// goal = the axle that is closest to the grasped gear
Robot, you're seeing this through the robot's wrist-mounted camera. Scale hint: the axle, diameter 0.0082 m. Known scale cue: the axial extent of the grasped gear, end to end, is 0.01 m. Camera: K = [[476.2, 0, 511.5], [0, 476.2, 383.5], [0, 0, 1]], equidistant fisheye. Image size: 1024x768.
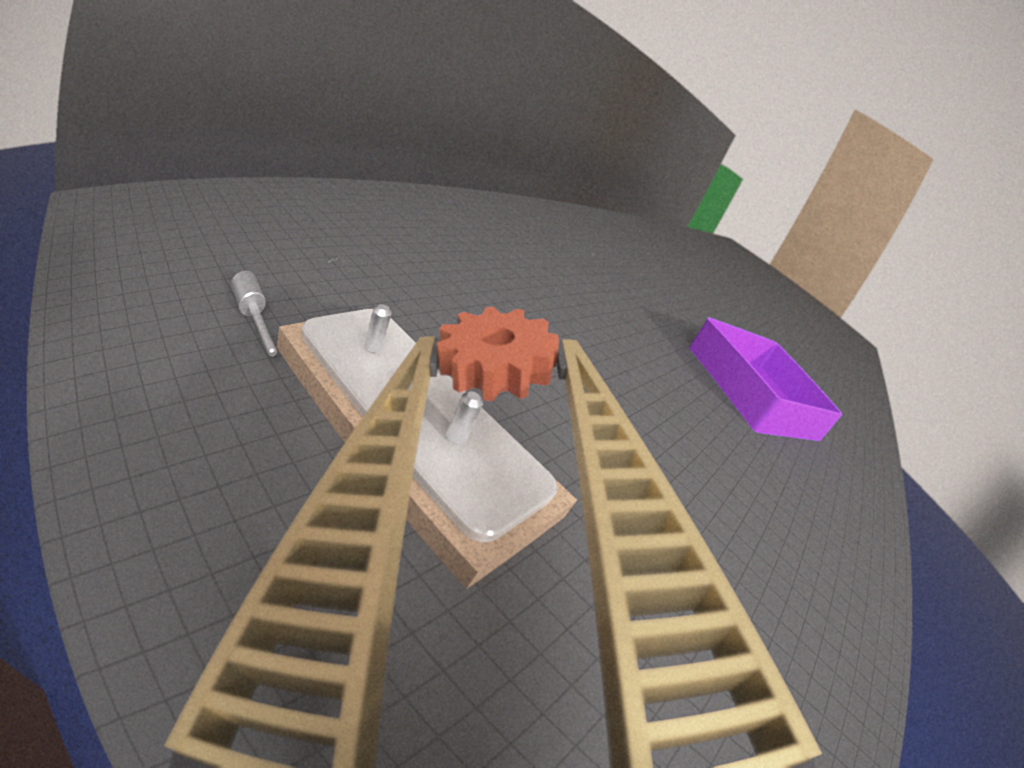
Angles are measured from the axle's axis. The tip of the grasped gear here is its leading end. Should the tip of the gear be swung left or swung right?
It should be swung left.
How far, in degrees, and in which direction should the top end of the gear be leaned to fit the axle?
19° to the right
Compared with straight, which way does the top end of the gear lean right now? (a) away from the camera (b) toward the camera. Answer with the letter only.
b
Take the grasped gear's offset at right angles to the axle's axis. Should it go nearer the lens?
No
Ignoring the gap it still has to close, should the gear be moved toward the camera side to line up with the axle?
No
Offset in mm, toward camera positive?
14.6 mm
